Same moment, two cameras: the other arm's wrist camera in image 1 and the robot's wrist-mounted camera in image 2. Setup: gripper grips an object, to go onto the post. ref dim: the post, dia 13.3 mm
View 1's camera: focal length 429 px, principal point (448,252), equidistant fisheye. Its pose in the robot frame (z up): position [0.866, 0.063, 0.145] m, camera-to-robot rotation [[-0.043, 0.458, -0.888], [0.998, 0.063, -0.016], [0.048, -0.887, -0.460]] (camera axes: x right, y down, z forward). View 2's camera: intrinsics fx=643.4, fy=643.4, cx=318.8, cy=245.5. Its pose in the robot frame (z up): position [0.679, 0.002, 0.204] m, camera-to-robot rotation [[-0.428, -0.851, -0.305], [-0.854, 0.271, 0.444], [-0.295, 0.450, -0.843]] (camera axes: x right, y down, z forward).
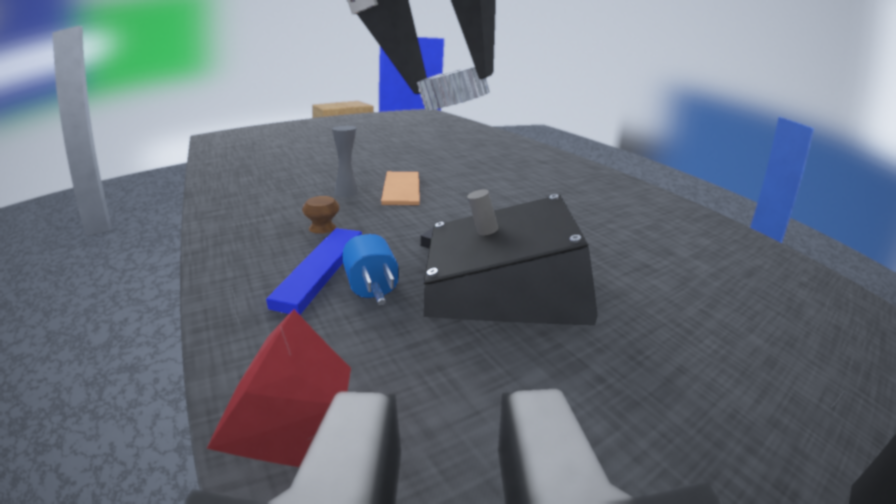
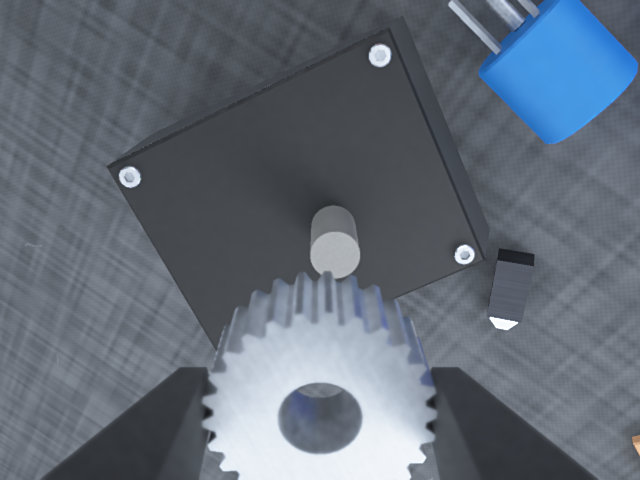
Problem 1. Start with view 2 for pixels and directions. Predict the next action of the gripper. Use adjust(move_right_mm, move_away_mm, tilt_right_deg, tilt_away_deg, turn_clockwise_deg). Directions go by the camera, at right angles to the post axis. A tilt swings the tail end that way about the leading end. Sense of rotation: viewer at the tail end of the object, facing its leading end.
adjust(4.1, 0.2, 0, 0, 0)
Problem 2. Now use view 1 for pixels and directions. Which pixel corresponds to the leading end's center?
(457,100)
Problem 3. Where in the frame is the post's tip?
(477,194)
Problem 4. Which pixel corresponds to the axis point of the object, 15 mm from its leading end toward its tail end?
(450,74)
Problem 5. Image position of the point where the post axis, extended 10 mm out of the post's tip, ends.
(473,178)
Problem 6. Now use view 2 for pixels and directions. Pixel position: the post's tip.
(335,255)
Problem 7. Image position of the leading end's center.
(319,365)
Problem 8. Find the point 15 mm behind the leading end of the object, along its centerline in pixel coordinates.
(320,414)
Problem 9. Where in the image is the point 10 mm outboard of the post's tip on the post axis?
(336,269)
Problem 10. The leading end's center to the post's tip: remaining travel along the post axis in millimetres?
57.5 mm
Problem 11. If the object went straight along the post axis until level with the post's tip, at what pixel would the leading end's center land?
(319,255)
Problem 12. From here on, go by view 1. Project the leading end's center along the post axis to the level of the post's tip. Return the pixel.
(484,193)
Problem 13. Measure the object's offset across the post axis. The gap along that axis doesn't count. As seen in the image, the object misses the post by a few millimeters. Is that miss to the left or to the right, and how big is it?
To the right, 3.6 mm
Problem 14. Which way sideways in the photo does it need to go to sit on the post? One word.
left
